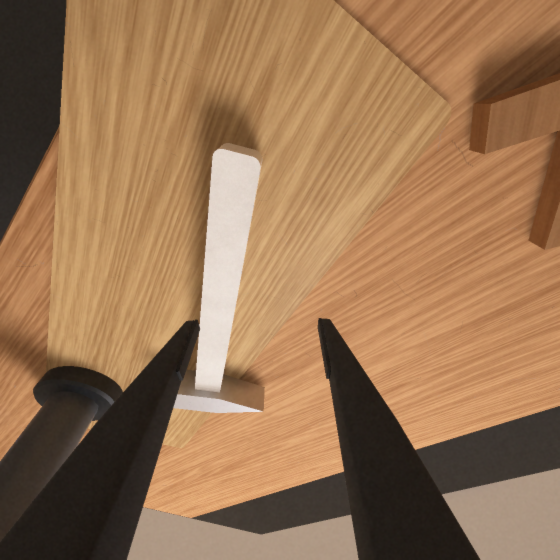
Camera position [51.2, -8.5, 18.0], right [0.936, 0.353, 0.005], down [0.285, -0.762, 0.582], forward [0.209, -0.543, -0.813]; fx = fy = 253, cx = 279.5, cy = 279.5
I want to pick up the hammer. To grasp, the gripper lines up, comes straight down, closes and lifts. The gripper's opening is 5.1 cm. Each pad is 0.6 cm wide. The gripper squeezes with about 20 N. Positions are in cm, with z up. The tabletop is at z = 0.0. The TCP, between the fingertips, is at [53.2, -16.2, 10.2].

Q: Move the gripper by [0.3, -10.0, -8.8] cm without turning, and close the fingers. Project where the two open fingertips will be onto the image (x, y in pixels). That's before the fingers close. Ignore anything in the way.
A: [207, 327] and [262, 326]

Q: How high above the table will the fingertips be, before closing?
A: 1.4 cm

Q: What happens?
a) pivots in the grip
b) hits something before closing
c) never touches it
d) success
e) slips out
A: b

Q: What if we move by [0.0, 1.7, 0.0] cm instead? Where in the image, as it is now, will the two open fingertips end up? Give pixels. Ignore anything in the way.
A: [207, 295] and [336, 293]

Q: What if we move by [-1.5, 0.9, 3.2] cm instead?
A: [125, 370] and [297, 368]

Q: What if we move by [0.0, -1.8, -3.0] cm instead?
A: [207, 306] and [297, 305]
